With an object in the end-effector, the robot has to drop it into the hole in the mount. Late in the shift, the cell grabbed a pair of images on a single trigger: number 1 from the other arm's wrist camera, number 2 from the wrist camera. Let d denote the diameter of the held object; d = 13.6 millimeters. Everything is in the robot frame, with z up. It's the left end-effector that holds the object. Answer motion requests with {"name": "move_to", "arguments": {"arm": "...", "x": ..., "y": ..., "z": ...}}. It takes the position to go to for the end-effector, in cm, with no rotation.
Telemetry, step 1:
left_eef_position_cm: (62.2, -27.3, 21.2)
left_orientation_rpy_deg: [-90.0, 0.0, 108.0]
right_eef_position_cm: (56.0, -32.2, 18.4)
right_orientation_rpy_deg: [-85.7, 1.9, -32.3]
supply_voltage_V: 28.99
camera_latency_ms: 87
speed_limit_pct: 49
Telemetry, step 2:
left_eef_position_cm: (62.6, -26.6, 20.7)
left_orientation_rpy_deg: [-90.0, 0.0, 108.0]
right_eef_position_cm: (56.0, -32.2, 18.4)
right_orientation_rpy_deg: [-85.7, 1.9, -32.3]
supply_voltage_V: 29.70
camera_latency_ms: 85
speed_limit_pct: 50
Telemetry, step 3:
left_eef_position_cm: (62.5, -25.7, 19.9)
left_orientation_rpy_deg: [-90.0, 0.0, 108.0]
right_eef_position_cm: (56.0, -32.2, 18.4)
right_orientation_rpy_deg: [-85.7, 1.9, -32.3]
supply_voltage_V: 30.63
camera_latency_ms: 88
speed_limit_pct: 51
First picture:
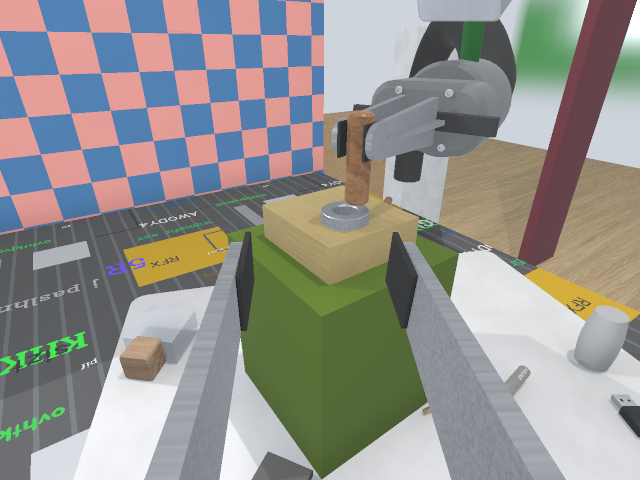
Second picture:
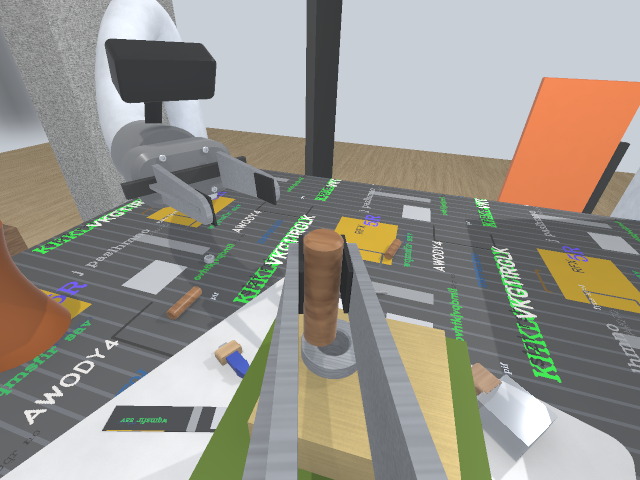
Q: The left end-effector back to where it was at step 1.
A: {"name": "move_to", "arguments": {"arm": "left", "x": 62.2, "y": -27.3, "z": 21.2}}
